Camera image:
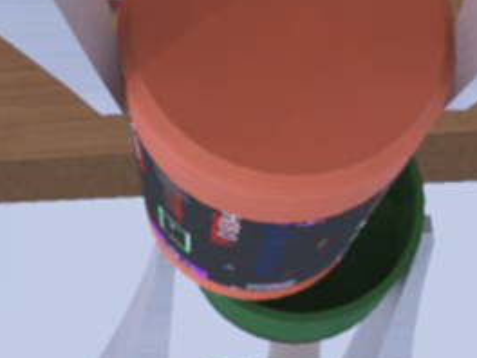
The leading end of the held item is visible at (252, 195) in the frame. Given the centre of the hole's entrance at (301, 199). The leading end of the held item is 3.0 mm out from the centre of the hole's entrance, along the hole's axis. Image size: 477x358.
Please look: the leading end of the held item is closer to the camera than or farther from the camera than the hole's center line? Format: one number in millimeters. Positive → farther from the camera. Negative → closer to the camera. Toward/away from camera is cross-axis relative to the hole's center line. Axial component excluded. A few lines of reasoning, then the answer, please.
Leading end at (252, 195), hole at (301, 199)
Gap along the axis ≈ 3.0 mm
Pushed straight in, it lands at (252, 199)
Its miss has a component of 5.4 px closer to the camera
Scale that way ≈ 4.57 px/mm
Offset = 5.4 / 4.57 = 1.2 mm
So: -1.2
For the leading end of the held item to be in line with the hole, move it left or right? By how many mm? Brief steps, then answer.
Leading end at (252, 195), hole at (301, 199)
Gap along the axis ≈ 3.0 mm
Pushed straight in, it lands at (252, 199)
Its miss has a component of 48.1 px left
Scale that way ≈ 4.77 px/mm
Offset = 48.1 / 4.77 = 10.1 mm
So: 10.1 mm right
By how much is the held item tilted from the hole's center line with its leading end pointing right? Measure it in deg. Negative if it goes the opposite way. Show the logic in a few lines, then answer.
Leading end at (252, 195)
50 mm back along its center line: (273, 101)
If it were straight, that would be at (254, 101)
The difference has a component of 19.2 px right
At about 6.49 px/mm, that's 19.2 / 6.49 = 3.0 mm
Its tail end leans asin(3.0 / 50) = 3° that way, so its leading end points left
So: -3
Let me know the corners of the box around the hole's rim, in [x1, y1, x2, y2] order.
[186, 93, 415, 312]
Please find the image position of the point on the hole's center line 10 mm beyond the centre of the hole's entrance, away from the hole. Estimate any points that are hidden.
(303, 184)
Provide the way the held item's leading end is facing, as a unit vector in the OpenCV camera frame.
[-0.07, 0.24, 0.97]
